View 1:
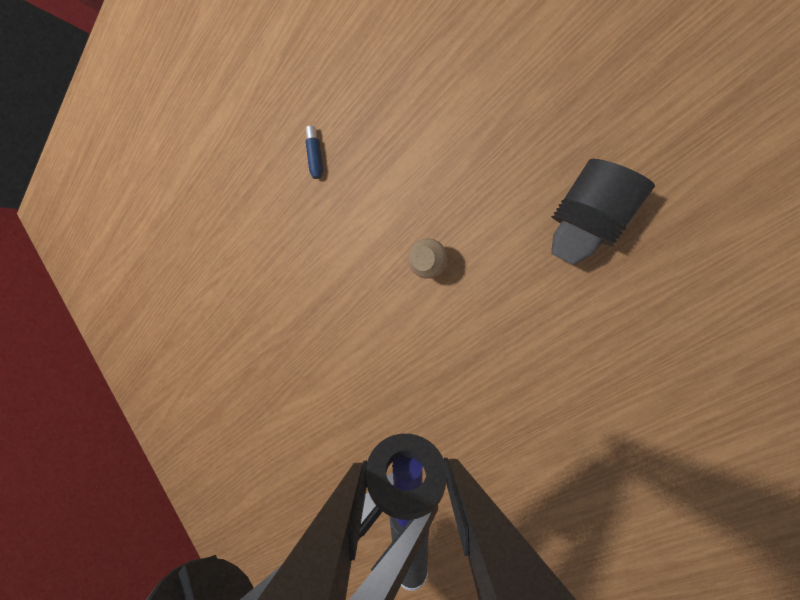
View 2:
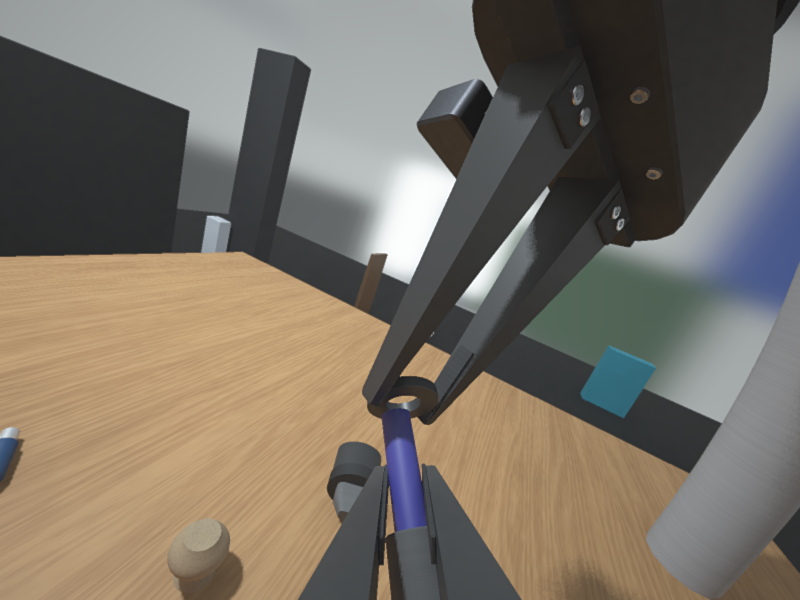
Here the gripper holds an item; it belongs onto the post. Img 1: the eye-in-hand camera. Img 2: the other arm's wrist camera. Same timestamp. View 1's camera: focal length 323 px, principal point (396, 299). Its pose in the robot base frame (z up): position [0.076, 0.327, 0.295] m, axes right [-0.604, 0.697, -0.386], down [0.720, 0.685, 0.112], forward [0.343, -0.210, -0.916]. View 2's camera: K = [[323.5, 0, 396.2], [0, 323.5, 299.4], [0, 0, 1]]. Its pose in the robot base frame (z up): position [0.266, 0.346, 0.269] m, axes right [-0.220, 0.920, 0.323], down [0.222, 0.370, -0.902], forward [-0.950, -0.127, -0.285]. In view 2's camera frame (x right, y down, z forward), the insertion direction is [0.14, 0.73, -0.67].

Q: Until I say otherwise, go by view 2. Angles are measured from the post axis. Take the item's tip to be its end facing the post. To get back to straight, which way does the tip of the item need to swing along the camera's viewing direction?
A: Away from the camera
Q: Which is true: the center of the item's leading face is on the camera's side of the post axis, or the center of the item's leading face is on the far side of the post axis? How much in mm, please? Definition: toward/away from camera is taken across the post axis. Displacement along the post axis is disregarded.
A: Camera's side, 3.3 mm
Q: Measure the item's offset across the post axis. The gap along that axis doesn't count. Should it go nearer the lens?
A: No
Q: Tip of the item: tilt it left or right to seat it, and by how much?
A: Right by 2°
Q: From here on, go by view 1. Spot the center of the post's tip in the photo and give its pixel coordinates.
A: (407, 465)
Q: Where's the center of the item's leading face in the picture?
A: (405, 476)
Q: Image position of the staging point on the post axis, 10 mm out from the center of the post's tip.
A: (406, 449)
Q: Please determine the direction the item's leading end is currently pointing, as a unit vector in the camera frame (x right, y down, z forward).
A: [-0.01, 0.84, 0.55]
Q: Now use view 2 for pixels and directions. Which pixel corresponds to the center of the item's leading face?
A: (403, 404)
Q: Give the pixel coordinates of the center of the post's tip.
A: (395, 414)
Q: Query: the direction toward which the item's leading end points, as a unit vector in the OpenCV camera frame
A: [0.11, 0.71, -0.69]
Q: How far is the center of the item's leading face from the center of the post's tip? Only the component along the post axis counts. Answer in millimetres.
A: 1.9 mm
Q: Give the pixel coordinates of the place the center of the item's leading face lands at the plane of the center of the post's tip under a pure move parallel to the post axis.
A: (404, 409)
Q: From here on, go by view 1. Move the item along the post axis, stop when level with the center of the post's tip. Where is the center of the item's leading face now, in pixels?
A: (406, 479)
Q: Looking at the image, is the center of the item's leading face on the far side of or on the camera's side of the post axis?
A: Camera's side
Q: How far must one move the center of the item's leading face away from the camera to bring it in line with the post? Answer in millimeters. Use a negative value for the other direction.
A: 4.8
